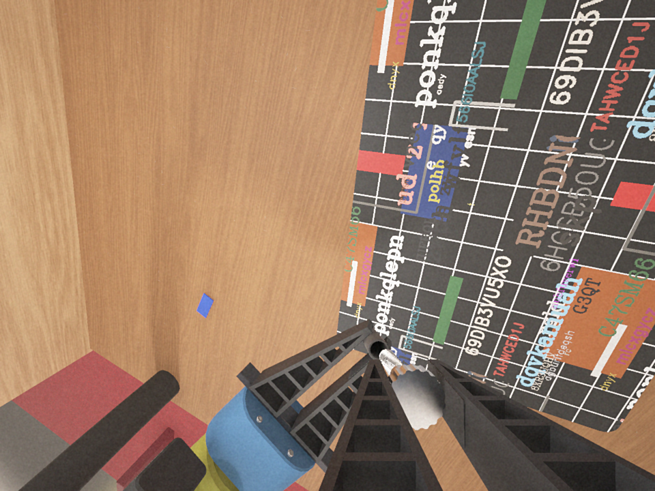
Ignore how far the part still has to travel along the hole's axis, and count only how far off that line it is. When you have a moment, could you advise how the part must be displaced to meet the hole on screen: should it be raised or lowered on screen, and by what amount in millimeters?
Raised, 3.0 mm

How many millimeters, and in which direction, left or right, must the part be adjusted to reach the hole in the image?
4.3 mm, left
